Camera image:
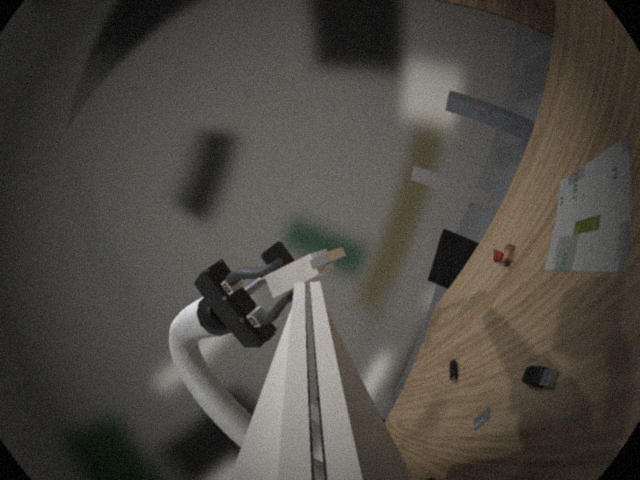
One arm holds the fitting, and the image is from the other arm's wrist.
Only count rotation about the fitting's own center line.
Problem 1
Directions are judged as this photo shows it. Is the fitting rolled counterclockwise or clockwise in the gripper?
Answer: Clockwise
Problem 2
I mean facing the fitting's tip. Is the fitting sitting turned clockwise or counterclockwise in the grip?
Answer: Clockwise
